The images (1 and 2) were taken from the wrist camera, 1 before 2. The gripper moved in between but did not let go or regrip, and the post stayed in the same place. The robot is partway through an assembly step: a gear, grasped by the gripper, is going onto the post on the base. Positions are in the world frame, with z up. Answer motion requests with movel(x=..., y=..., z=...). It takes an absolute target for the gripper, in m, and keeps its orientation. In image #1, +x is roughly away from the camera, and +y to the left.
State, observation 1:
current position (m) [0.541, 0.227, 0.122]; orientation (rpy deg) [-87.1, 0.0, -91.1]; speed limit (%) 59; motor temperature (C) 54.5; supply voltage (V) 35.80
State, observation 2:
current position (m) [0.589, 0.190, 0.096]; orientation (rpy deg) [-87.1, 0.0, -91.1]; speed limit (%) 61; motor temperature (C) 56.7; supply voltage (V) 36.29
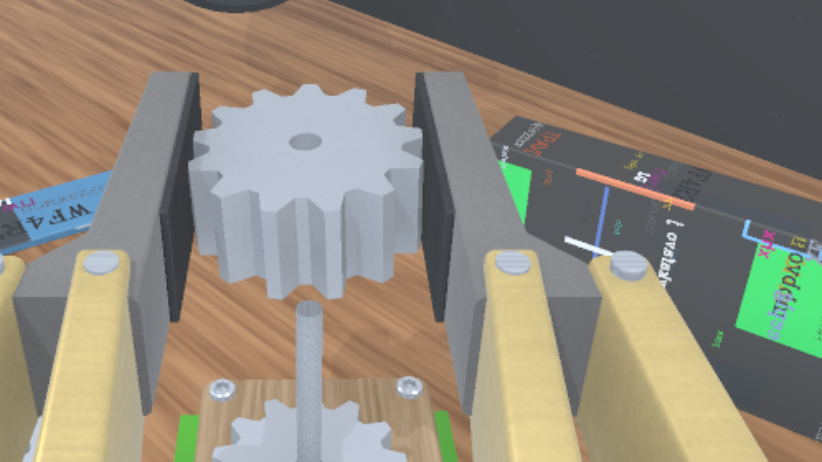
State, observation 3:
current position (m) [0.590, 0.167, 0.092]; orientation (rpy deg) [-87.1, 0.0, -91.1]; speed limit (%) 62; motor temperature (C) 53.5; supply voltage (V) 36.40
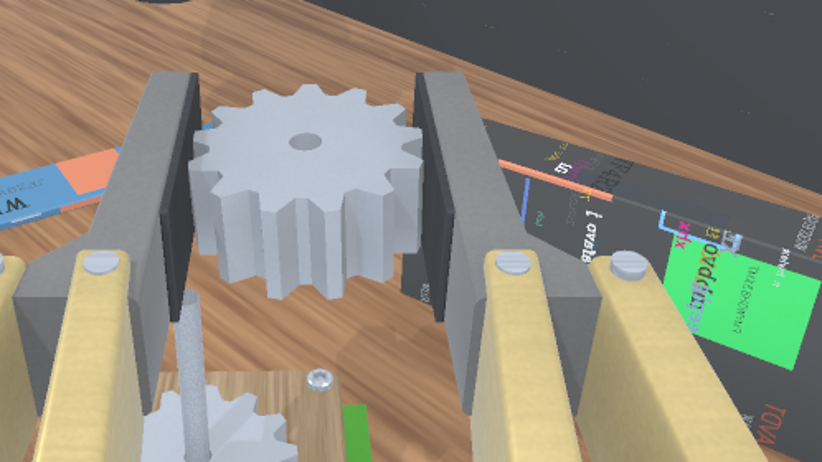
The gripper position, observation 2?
[0.589, 0.190, 0.096]
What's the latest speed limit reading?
62%
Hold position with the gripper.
movel(x=0.590, y=0.167, z=0.092)
